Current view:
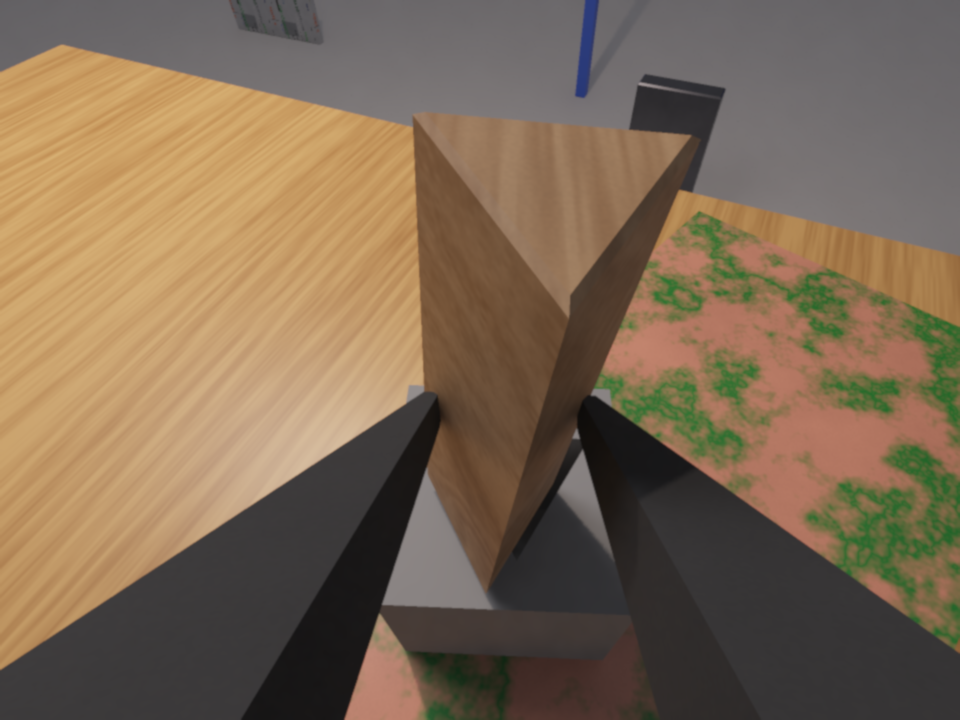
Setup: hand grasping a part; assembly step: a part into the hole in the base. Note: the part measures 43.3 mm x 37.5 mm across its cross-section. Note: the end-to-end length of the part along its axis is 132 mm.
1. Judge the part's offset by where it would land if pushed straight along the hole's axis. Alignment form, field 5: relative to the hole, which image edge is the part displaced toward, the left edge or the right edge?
Left edge
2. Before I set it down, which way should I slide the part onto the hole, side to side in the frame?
Right
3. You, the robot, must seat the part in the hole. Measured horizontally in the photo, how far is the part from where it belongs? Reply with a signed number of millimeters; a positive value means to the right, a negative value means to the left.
-10 mm
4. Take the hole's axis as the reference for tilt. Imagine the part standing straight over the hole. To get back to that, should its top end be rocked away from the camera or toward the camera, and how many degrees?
Away from the camera, 3 degrees.
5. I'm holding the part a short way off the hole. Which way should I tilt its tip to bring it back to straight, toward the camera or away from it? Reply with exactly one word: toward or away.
toward
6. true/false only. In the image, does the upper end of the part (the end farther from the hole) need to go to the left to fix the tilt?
true
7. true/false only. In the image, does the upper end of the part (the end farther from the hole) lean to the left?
false
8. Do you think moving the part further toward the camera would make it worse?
Yes
